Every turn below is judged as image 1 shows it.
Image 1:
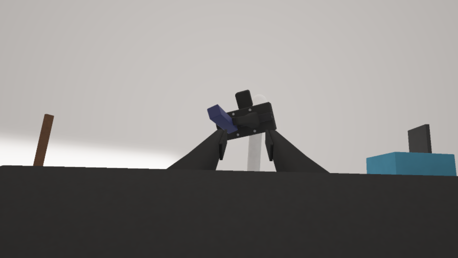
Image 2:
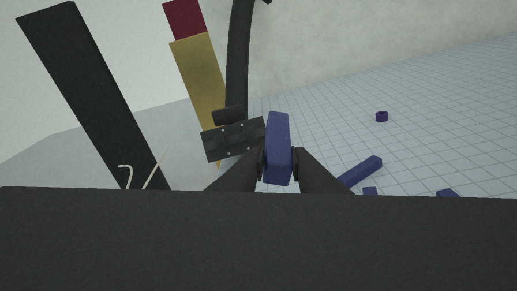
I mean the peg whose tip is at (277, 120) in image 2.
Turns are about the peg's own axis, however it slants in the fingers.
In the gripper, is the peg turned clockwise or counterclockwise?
counterclockwise
